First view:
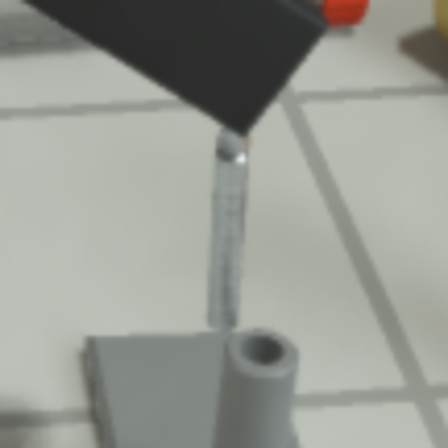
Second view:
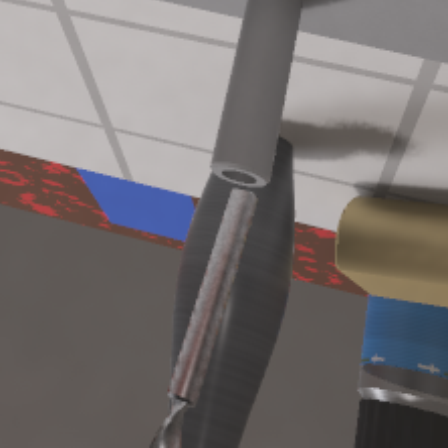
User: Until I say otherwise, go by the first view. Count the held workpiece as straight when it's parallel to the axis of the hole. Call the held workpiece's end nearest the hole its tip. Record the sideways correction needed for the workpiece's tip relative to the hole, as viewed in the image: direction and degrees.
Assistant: Left, 2.4°
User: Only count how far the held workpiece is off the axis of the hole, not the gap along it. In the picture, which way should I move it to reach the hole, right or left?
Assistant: right
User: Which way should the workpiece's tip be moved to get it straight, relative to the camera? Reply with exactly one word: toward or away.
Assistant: toward
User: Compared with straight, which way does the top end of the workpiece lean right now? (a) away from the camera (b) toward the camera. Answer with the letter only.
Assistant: b
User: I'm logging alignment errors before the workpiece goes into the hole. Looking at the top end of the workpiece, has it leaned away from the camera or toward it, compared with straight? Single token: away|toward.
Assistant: toward
